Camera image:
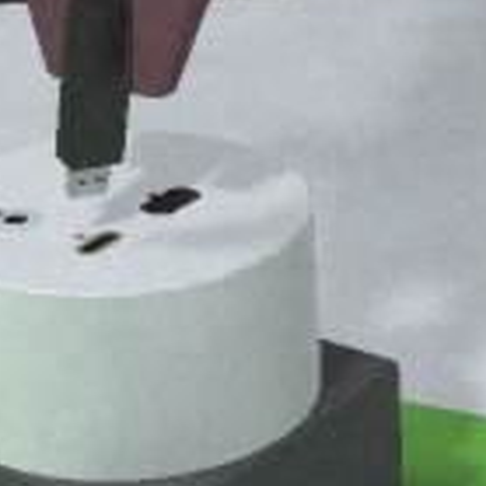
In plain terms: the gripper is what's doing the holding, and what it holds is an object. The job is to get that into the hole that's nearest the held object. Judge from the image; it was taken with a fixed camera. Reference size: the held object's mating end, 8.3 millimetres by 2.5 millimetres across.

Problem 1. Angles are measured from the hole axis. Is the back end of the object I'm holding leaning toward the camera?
Yes.
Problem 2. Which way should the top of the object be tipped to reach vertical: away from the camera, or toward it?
away
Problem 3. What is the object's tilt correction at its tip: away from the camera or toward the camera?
The tip needs 4° toward the camera.
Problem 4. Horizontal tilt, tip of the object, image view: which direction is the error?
Left
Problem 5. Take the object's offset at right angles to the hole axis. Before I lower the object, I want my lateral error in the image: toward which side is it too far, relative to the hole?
The left.
